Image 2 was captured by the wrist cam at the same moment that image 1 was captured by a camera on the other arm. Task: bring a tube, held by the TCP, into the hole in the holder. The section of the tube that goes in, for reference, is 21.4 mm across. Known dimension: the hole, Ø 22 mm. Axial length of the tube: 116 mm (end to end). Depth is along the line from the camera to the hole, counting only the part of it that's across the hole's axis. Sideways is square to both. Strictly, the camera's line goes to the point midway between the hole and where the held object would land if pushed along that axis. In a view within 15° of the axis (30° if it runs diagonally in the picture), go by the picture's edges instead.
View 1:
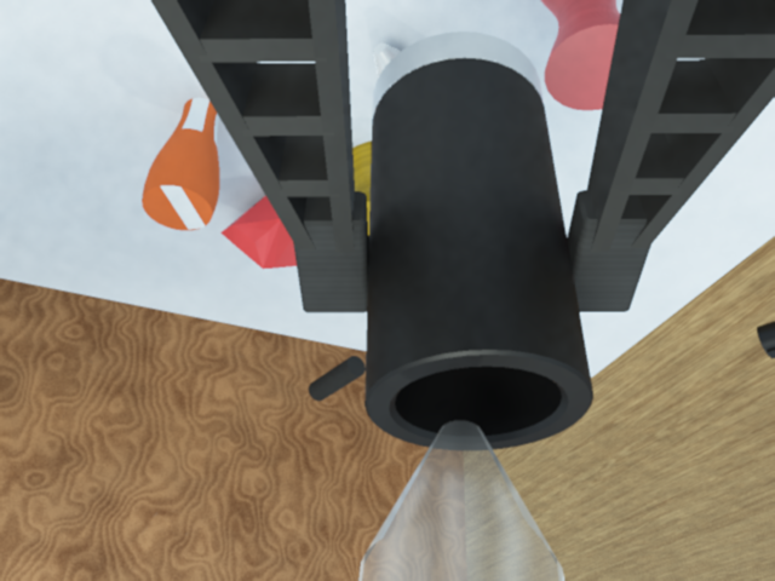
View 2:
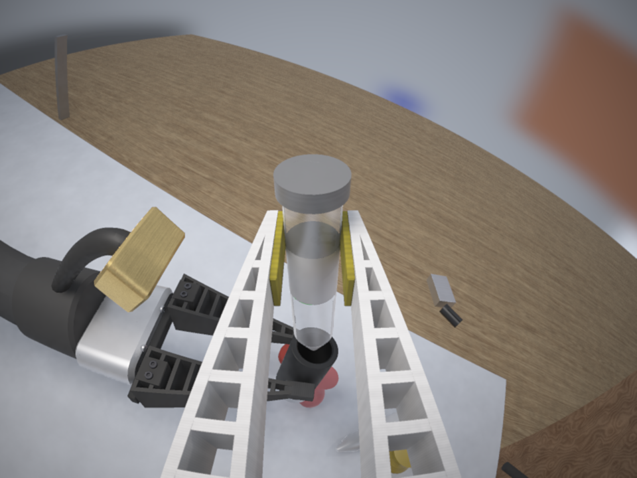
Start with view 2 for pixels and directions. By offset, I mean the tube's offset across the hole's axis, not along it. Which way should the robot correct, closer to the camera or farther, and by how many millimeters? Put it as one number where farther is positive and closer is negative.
+3.2 mm

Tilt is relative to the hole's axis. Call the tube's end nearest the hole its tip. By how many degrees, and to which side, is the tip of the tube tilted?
13° to the right

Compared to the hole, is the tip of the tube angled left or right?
Right.

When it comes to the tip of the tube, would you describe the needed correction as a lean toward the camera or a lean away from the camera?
Toward

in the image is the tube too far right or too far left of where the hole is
too far left

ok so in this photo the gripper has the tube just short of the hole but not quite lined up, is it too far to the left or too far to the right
too far to the left
